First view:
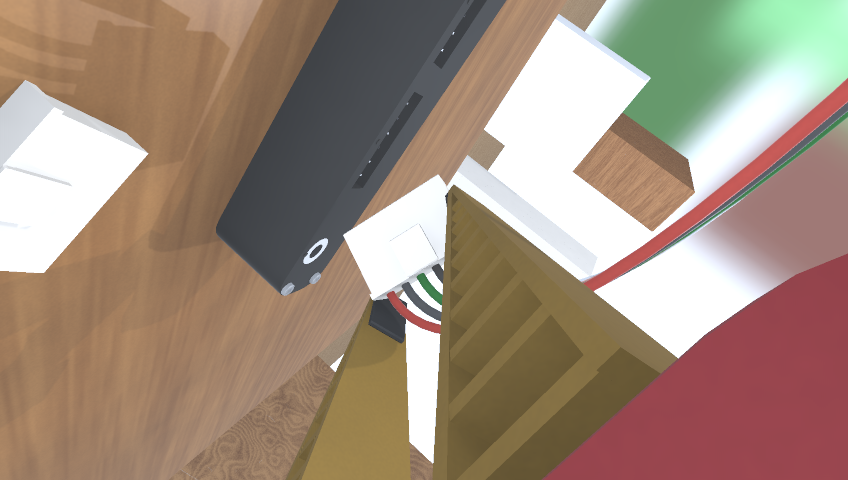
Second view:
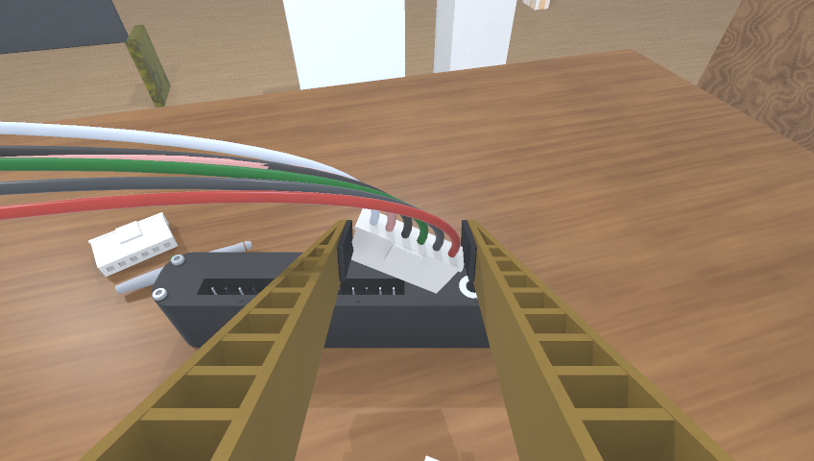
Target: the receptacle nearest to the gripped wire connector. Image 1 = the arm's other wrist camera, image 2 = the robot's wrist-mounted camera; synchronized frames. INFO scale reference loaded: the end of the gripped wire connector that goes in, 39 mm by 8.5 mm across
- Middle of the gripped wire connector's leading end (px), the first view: (393, 207)
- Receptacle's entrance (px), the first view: (386, 143)
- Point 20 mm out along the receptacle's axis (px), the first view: (430, 178)
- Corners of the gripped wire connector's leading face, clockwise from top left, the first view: (342, 234), (438, 173), (443, 181), (353, 239)
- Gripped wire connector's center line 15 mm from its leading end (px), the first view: (413, 243)
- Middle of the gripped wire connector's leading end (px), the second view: (394, 267)
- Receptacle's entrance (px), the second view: (359, 286)
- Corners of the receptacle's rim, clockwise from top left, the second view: (316, 278), (404, 278), (404, 294), (312, 294)
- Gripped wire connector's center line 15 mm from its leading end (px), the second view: (404, 251)
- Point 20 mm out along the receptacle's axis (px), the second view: (355, 256)
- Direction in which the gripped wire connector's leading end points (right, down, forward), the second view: [-0.28, 0.48, 0.83]
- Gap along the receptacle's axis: 16.1 mm
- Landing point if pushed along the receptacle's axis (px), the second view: (395, 290)
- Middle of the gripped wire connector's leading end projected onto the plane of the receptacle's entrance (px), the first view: (359, 179)
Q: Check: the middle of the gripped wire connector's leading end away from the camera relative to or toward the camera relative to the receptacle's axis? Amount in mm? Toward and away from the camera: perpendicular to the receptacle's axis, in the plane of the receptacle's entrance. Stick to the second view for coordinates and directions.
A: Toward, 4.2 mm
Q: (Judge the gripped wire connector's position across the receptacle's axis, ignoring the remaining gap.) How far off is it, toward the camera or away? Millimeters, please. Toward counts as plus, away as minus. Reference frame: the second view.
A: +4.2 mm
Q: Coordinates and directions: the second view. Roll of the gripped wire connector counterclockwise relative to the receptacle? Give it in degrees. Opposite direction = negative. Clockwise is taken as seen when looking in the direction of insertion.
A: -14
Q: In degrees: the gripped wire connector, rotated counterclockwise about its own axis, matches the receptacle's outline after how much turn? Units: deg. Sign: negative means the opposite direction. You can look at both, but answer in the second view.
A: +14
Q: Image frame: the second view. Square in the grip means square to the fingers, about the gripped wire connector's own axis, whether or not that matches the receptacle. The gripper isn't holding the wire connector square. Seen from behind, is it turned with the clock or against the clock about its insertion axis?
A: It's turned with the clock.
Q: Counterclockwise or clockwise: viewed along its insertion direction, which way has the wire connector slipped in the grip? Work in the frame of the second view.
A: It has slipped clockwise in the grip.
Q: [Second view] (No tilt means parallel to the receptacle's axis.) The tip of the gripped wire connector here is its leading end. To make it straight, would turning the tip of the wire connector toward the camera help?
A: Yes
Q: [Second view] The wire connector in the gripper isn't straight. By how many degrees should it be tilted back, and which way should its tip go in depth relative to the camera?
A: 17°, tip toward the camera
